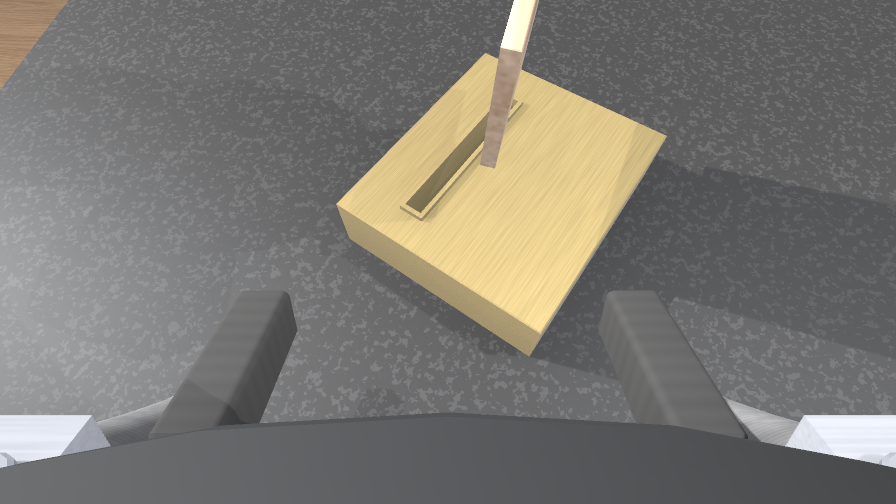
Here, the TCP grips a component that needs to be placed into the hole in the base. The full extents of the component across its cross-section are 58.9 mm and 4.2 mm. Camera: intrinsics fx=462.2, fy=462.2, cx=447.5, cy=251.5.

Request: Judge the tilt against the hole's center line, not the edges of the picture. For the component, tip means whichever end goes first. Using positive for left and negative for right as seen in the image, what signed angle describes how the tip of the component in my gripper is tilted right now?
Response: 3°

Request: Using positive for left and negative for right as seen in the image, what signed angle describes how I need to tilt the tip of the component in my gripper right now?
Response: -3°

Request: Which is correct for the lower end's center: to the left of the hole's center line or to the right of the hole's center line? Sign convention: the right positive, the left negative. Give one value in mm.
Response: 12.4

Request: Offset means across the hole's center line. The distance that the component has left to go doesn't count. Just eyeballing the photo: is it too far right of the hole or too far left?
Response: It's too far right.
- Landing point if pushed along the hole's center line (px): (500, 149)
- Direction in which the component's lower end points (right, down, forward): [-0.03, 0.36, 0.93]

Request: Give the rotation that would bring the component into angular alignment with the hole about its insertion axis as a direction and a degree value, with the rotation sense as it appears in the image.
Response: clockwise 21 deg
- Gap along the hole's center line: 28.6 mm
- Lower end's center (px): (509, 84)
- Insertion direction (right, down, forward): [0.01, 0.48, 0.88]
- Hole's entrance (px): (465, 149)

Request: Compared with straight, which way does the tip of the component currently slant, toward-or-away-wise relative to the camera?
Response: Away from the camera

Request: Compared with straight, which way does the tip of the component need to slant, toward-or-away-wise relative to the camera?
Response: Toward the camera
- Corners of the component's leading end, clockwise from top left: (522, 11), (535, 14), (494, 169), (479, 165)
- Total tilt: 8°
